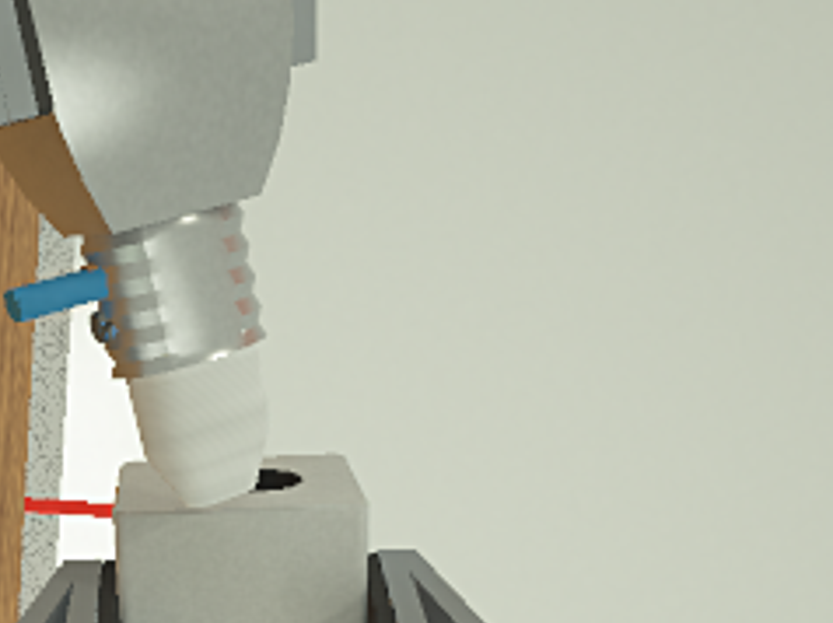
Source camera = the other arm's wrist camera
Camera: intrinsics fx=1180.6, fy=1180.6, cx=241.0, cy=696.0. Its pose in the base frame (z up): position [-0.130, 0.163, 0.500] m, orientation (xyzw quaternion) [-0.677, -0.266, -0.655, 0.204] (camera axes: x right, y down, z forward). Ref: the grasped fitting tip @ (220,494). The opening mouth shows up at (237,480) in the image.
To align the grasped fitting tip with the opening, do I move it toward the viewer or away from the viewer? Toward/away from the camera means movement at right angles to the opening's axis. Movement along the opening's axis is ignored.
away

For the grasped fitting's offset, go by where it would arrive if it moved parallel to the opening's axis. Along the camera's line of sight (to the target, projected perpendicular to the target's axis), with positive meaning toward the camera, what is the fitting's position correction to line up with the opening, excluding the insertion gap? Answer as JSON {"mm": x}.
{"mm": -13}

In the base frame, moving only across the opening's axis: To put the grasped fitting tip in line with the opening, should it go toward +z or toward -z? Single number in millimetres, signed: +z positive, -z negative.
0

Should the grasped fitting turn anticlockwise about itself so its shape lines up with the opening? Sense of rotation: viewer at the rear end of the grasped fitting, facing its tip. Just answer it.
no

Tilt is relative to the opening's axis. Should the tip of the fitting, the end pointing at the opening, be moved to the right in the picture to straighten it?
No

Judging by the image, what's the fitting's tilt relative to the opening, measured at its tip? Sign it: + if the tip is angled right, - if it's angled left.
10°

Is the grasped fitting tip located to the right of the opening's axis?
no

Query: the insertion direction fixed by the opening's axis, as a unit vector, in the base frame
[0.91, -0.42, 0.06]

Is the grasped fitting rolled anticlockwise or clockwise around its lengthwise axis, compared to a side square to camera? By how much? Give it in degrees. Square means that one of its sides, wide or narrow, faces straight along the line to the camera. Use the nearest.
anticlockwise, 26 degrees

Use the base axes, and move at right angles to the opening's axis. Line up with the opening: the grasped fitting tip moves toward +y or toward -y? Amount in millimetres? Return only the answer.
+y, 12 mm

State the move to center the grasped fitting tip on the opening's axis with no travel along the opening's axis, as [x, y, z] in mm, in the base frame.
[5.7, 12.3, 0.4]
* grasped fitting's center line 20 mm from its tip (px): (176,290)
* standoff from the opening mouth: 2 mm
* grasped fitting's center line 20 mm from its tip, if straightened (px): (214,285)
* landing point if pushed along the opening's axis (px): (221,517)
